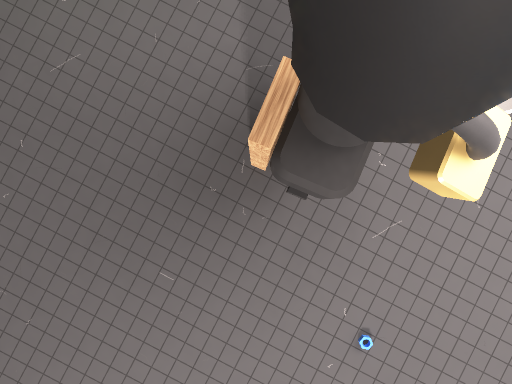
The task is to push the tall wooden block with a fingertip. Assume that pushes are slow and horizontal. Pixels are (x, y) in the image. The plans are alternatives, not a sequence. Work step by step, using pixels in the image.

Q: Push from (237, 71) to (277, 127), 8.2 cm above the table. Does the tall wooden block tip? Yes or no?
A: Center of mass: (272, 127)
The push is 8.2 cm up, and the edge of the base is 0.7 cm past the center of mass.
Tipping takes table friction over about 0.1, and most tables have more.
Answer: Yes

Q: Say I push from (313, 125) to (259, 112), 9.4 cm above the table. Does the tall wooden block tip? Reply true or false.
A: Center of mass: (272, 127)
The push is 9.4 cm up, and the edge of the base is 0.7 cm past the center of mass.
Tipping takes table friction over about 0.1, and most tables have more.
Answer: true
